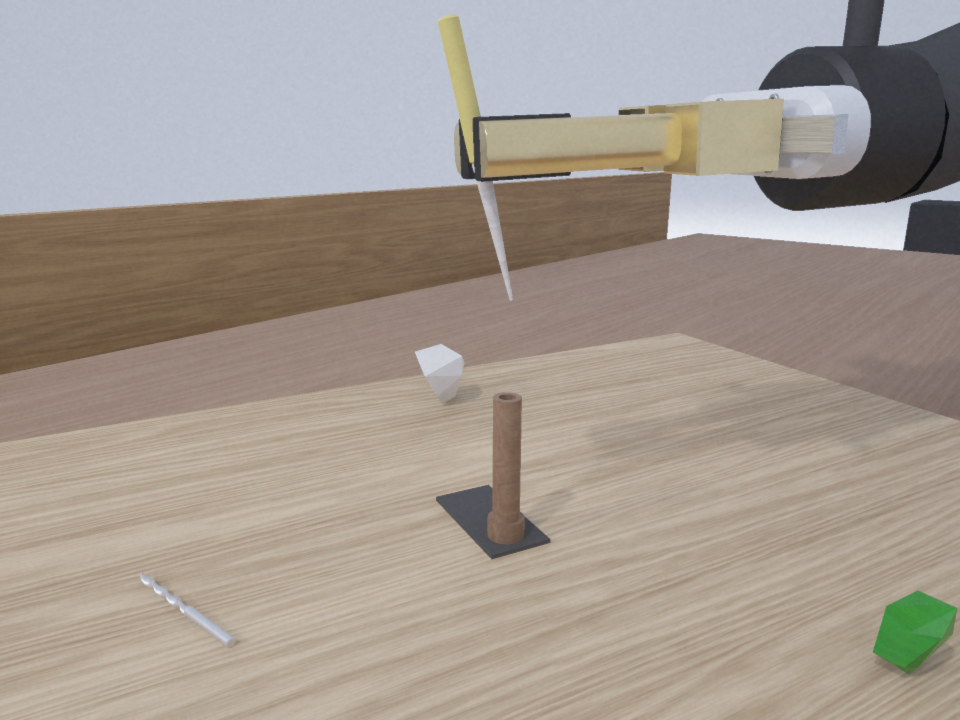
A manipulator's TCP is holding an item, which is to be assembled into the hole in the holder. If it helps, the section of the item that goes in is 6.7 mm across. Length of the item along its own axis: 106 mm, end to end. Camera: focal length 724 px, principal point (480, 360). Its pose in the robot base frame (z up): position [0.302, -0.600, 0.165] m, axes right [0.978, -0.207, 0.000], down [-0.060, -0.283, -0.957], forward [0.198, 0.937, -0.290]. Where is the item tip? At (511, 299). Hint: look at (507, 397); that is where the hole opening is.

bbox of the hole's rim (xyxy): [498, 394, 516, 400]
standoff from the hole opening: 41.0 mm
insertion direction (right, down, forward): [0.00, 0.96, 0.29]
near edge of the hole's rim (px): (507, 400)
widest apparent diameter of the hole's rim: 17 px
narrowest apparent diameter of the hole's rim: 6 px
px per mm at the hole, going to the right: 2.4
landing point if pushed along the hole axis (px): (510, 396)
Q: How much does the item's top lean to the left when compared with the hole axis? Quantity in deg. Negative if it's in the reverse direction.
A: 13
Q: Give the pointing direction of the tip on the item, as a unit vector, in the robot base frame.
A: [0.23, -0.01, -0.97]
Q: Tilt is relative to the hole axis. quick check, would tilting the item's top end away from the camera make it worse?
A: no
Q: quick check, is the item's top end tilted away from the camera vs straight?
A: no
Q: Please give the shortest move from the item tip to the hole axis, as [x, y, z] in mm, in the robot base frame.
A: [-1.3, -0.3, 0.0]
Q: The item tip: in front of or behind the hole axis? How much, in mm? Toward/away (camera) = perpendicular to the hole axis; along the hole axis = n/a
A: 0.6 mm behind
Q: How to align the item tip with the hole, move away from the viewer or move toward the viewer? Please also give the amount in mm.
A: 0.6 mm toward
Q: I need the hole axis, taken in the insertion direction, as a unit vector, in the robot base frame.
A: [0.00, 0.00, -1.00]
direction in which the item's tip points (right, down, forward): [0.23, 0.92, 0.32]
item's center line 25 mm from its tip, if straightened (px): (512, 236)
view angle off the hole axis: 70°
